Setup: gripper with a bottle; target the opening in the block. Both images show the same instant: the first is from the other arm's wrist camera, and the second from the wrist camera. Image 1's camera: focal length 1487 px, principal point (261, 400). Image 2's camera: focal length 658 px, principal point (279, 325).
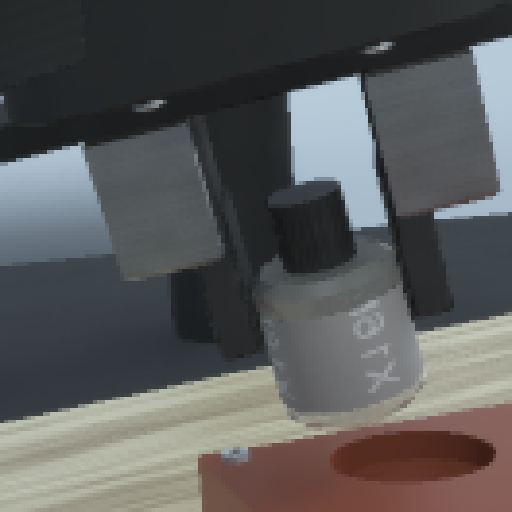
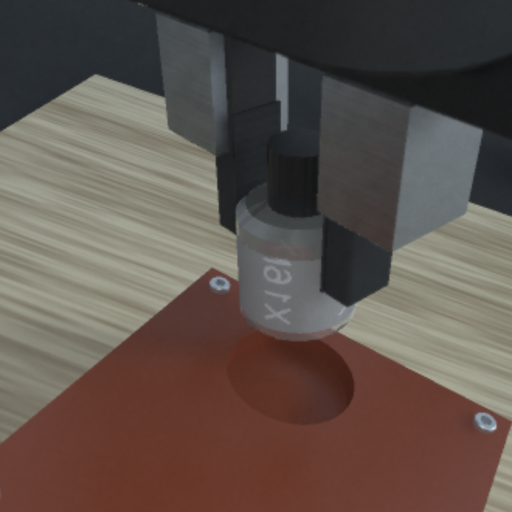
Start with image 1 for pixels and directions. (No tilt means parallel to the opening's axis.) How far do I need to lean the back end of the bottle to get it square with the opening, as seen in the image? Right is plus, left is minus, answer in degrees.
10°
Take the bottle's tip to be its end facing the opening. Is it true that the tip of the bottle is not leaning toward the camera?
Yes
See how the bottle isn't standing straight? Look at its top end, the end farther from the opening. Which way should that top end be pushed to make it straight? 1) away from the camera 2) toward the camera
1
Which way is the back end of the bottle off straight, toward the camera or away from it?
Toward the camera, by 8°.
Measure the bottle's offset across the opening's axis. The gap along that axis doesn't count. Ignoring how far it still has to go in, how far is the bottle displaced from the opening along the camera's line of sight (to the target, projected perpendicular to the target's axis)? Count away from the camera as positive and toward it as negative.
+7 mm
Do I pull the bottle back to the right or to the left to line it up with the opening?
right
